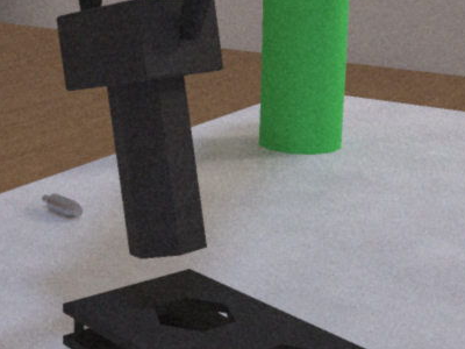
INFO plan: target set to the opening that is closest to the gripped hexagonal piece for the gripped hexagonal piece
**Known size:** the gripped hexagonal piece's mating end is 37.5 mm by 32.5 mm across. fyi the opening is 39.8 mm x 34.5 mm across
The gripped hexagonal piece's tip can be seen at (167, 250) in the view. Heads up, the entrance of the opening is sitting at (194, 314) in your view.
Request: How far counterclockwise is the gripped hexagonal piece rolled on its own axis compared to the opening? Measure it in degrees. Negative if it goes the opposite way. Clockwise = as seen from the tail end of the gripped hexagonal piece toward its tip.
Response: 9

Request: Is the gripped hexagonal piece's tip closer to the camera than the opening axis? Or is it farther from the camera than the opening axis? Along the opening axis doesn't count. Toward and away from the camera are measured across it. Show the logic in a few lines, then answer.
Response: Tip at (167, 250), opening at (194, 314)
Gap along the axis ≈ 24.8 mm
Pushed straight in, it lands at (166, 300)
Its miss has a component of 12.8 px farther from the camera
Scale that way ≈ 0.85 px/mm
Offset = 12.8 / 0.85 = 15.1 mm
Answer: farther

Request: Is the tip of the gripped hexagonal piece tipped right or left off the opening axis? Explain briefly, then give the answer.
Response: Tip at (167, 250)
50 mm back along its center line: (153, 145)
If it were straight, that would be at (170, 147)
The difference has a component of 17.1 px left
At about 2.16 px/mm, that's 17.1 / 2.16 = 7.9 mm
Its tail end leans asin(7.9 / 50) = 9° that way, so its tip points right
Answer: right

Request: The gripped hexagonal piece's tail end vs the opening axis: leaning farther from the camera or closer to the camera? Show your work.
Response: If it were straight, the gripped hexagonal piece would be seen about 70° from end-on
It's seen about 81° from end-on
Its tail end leans 81 - 70 = 11° farther from the camera, so its tip points closer to the camera
Answer: farther

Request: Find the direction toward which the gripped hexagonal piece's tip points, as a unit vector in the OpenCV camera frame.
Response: [0.14, 0.99, 0.03]

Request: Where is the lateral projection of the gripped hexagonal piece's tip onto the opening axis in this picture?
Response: (195, 263)
